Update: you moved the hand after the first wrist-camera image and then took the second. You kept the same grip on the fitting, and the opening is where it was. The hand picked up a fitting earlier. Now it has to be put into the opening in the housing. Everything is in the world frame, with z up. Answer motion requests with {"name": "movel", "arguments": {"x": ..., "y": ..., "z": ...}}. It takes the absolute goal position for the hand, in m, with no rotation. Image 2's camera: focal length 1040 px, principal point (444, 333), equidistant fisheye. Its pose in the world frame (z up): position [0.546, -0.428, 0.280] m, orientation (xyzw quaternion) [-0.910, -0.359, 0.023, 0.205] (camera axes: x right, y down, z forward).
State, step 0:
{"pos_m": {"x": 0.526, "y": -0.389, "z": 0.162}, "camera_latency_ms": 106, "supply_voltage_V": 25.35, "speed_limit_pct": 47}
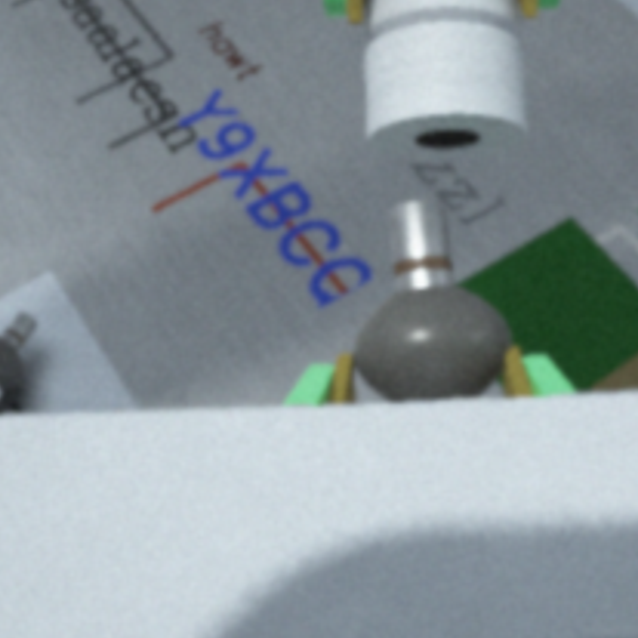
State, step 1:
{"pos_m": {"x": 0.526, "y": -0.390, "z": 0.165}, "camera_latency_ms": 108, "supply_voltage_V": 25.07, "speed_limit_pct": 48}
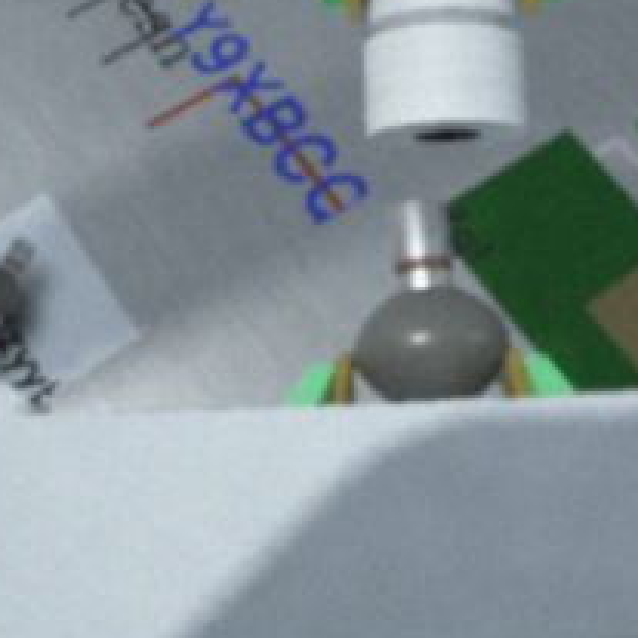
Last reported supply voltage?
25.07 V
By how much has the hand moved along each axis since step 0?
{"x": 0.000, "y": -0.001, "z": 0.003}
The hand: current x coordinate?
0.526 m
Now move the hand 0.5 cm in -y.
{"name": "movel", "arguments": {"x": 0.526, "y": -0.395, "z": 0.165}}
